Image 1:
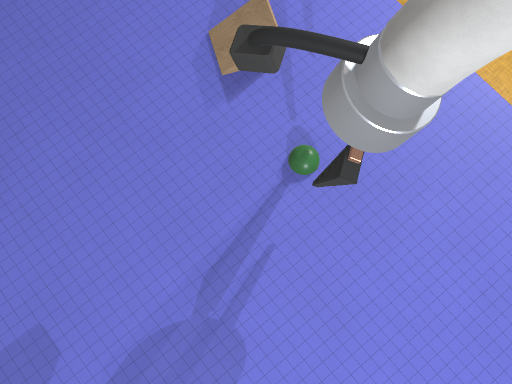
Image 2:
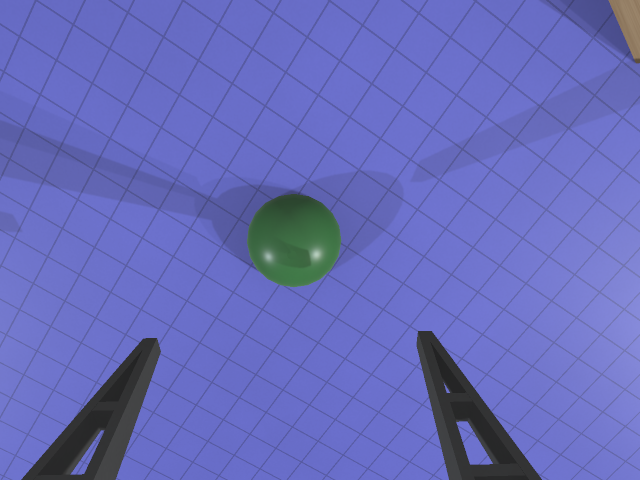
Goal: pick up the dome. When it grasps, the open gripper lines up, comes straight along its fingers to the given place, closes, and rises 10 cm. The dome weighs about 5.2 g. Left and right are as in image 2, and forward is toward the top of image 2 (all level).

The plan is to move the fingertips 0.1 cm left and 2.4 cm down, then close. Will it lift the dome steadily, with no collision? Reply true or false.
false

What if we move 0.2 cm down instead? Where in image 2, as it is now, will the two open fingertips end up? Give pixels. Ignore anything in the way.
(161, 341) and (415, 334)

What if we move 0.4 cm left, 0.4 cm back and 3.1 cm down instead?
(177, 309) and (385, 303)
